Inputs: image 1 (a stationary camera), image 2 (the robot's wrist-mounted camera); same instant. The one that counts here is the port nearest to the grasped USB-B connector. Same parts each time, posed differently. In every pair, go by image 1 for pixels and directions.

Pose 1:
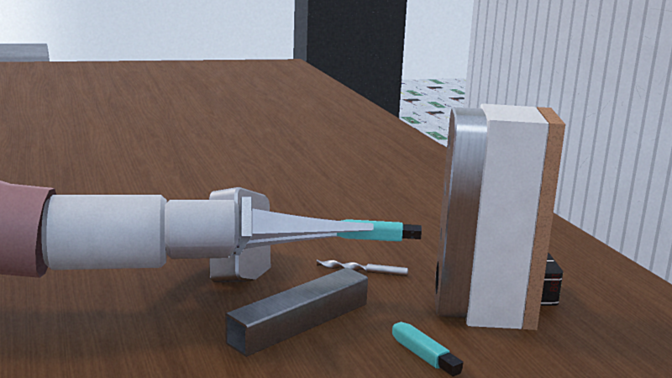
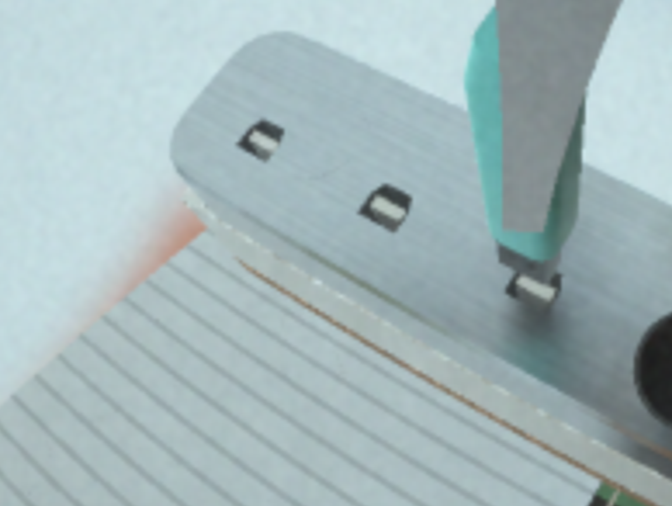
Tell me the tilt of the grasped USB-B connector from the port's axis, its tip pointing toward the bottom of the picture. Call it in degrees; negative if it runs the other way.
0
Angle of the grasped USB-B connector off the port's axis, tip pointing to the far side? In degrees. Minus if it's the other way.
0

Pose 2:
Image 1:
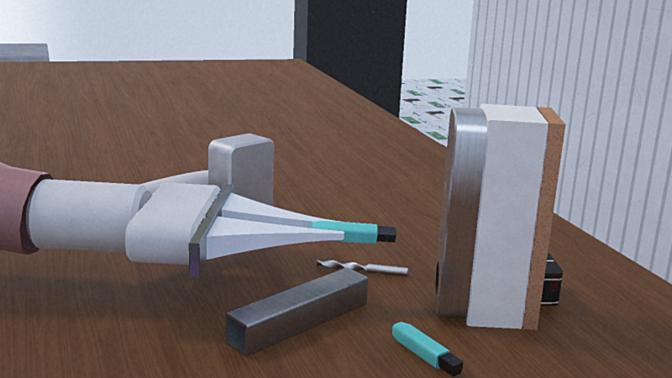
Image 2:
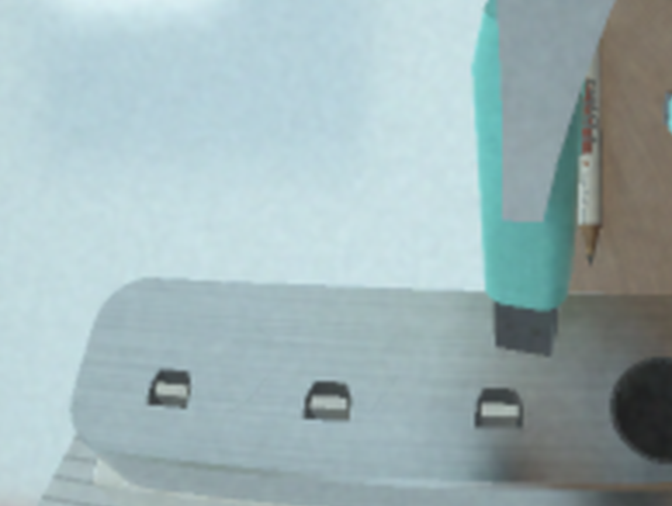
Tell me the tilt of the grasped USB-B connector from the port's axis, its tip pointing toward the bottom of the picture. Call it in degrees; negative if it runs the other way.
+1
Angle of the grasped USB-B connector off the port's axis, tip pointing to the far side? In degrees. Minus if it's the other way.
+7

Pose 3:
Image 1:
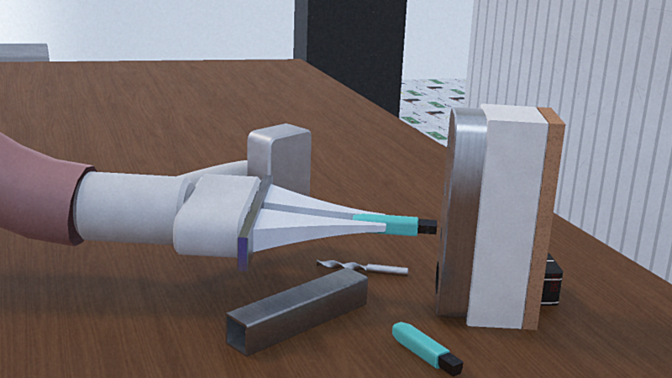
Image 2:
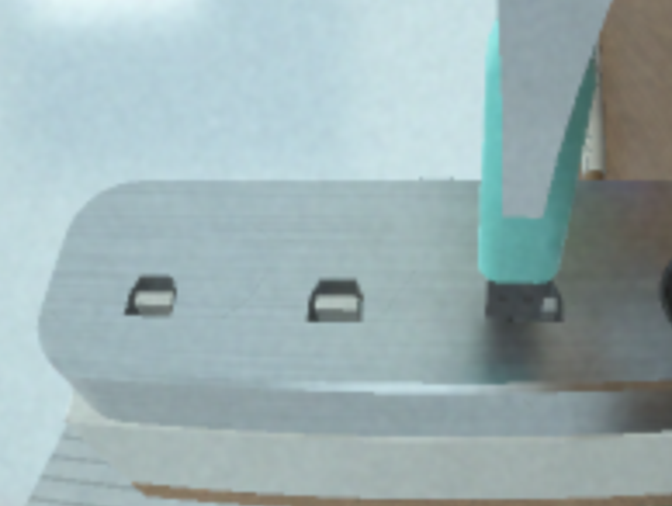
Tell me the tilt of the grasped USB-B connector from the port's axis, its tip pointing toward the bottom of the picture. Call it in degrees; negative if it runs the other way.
+1
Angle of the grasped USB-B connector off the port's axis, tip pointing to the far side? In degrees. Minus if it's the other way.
-3
